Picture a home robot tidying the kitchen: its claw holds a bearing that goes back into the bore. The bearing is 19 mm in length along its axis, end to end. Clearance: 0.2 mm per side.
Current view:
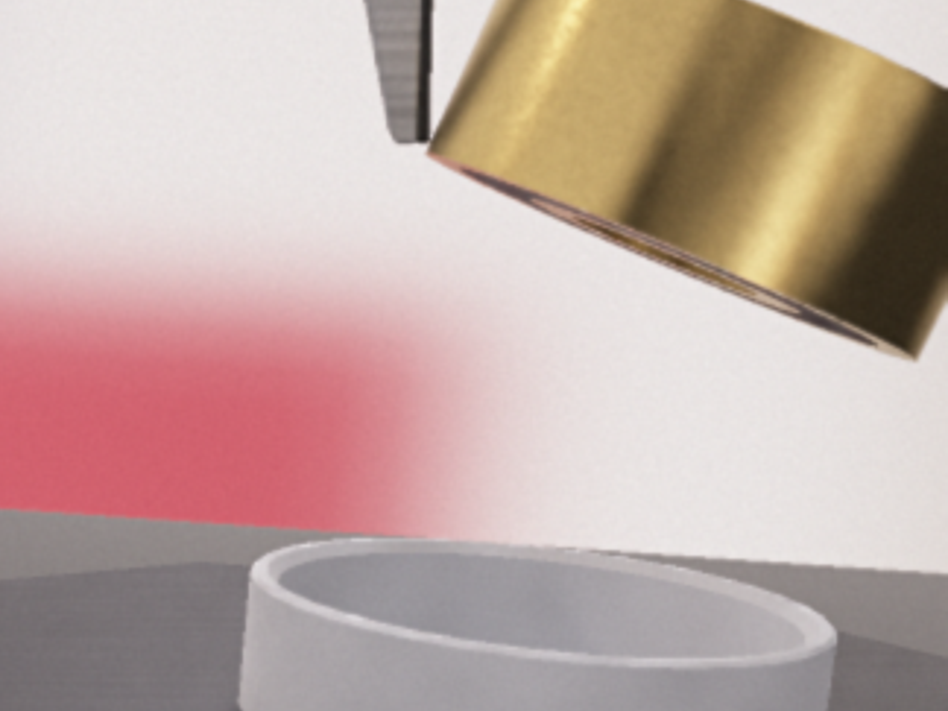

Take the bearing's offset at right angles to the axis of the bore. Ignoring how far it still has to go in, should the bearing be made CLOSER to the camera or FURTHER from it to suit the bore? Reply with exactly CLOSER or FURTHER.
CLOSER
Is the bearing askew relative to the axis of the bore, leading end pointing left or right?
Left
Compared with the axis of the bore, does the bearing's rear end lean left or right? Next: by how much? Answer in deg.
Right, 19°
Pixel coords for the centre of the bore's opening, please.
(536, 592)
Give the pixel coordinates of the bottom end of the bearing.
(664, 256)
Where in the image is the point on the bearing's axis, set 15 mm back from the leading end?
(740, 96)
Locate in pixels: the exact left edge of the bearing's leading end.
(425, 155)
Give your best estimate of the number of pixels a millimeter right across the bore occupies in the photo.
11.4
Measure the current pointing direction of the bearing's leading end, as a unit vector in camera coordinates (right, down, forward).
[-0.39, 0.90, 0.18]
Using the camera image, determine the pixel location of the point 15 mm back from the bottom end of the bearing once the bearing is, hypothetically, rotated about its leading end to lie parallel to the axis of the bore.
(685, 83)
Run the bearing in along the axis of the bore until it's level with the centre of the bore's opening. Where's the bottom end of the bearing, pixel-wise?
(623, 595)
